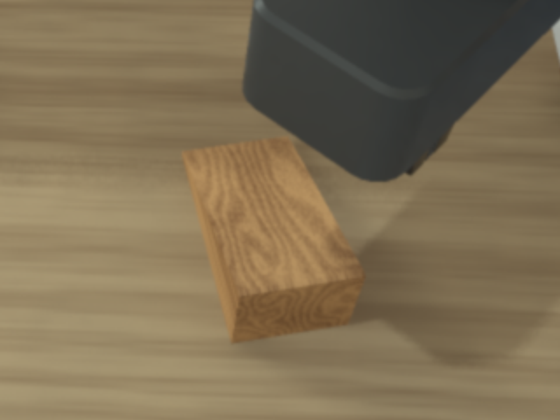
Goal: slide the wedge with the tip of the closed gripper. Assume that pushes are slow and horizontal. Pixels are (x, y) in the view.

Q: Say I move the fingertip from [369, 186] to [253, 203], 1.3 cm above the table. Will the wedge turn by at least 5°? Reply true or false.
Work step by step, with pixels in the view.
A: In the view, it goes mostly left.
The center of mass is at [272, 245].
The push's line passes above the center of mass.
Pushing left, above the center of mass, turns it counterclockwise.
Answer: true
